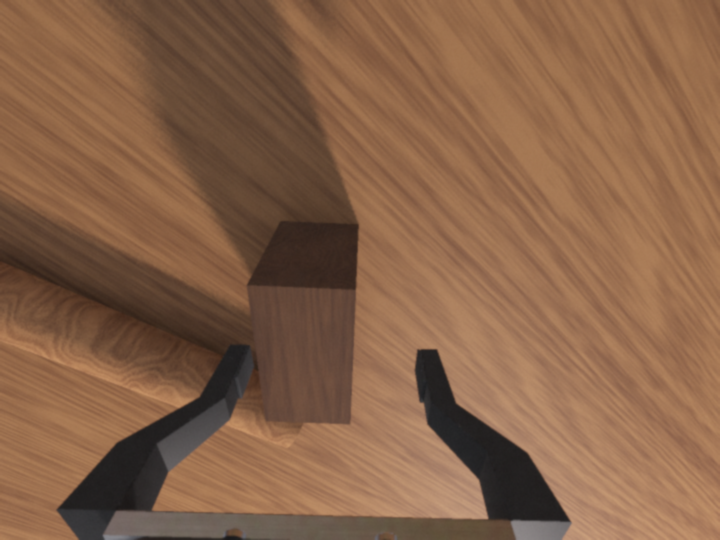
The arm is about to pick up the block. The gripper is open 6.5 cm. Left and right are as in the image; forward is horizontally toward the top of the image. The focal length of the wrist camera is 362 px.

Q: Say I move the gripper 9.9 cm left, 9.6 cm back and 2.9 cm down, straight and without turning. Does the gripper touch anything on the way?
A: Yes

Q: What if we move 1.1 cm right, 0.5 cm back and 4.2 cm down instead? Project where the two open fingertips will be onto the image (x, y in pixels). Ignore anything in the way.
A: [298, 303] and [427, 306]

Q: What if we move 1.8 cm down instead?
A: [263, 326] and [410, 330]
